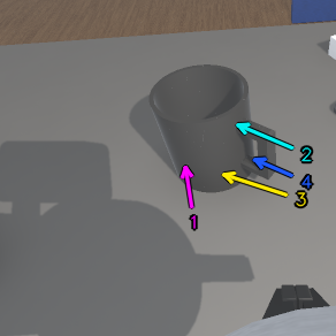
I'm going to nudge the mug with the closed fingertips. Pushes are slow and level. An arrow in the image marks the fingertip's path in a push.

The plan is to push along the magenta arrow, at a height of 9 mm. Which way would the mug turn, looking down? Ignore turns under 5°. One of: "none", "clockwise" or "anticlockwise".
clockwise
